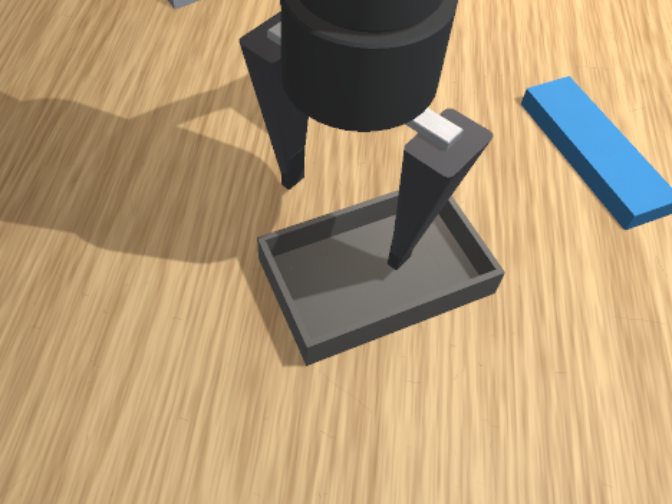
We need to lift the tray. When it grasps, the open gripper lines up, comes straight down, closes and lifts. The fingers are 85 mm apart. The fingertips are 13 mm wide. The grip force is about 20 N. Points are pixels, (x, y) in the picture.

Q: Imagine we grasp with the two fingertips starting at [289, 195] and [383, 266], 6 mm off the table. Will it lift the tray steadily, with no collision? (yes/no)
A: yes
